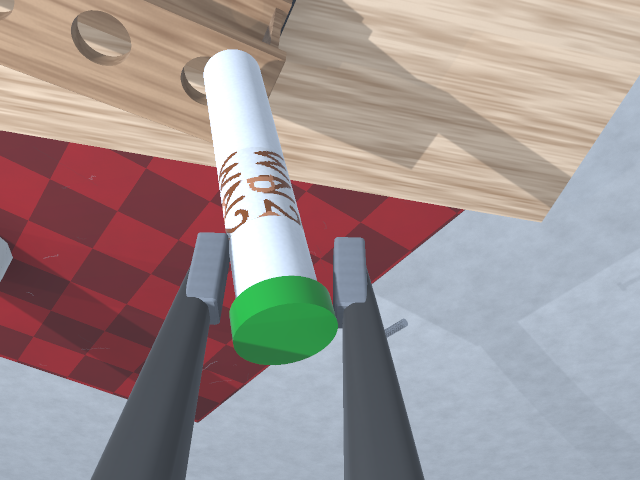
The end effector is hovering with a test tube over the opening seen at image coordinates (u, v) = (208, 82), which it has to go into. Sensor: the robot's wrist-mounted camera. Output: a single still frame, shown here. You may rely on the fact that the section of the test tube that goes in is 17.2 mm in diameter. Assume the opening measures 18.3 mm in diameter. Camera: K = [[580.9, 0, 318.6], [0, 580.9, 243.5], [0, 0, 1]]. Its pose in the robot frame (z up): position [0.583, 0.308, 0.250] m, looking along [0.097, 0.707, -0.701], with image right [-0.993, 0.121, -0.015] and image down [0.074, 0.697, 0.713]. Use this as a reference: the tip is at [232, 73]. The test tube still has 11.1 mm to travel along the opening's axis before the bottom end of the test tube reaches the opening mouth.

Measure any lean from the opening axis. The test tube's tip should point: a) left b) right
b

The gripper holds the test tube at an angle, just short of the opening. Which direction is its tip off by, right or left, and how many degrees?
Left, 13 degrees

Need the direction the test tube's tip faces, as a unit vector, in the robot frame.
[0.22, -0.06, -0.97]

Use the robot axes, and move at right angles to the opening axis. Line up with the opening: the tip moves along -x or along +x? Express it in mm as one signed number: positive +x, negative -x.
11.1

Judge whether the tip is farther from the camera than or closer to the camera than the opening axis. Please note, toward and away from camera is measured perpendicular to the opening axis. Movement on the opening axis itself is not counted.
closer

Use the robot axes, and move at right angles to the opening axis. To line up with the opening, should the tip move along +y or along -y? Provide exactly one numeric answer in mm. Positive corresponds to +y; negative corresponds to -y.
8.0

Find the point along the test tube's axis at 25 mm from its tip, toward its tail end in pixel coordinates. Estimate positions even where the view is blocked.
[241, 121]

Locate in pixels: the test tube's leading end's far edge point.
[226, 95]

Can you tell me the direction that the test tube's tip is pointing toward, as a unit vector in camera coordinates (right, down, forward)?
[-0.21, -0.72, 0.66]

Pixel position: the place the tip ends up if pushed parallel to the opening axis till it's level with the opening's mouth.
[236, 56]

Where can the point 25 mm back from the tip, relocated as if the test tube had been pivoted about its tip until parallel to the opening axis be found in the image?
[221, 120]

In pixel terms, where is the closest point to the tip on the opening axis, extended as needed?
[203, 100]
